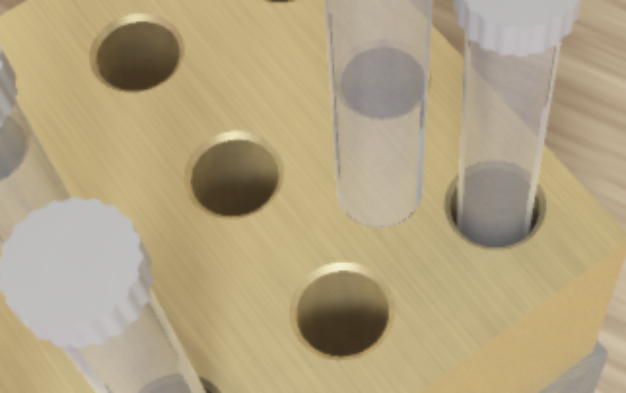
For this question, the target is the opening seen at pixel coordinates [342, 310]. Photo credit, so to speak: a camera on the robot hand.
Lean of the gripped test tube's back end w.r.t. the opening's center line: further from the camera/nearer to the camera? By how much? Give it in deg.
4° further
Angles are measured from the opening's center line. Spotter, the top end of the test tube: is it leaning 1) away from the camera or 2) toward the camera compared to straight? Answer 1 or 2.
1
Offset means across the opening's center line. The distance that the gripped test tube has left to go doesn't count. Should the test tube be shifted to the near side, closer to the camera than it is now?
Yes
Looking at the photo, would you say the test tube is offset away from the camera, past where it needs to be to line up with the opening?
Yes
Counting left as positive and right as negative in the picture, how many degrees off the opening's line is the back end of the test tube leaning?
-3°
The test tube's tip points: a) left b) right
a
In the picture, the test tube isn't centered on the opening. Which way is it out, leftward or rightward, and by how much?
Rightward, 8.2 mm
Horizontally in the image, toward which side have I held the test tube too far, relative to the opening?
The right.
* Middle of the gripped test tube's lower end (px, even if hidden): (379, 194)
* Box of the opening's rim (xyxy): [295, 268, 388, 354]
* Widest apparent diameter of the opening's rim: 93 px
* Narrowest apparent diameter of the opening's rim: 85 px
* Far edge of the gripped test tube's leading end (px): (374, 162)
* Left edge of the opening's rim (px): (295, 316)
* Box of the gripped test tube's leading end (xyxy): [341, 162, 417, 227]
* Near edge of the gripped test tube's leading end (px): (384, 226)
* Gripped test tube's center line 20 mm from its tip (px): (379, 116)
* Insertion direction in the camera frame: [0.02, 0.43, 0.90]
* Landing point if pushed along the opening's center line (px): (384, 254)
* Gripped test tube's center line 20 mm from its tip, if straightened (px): (373, 125)
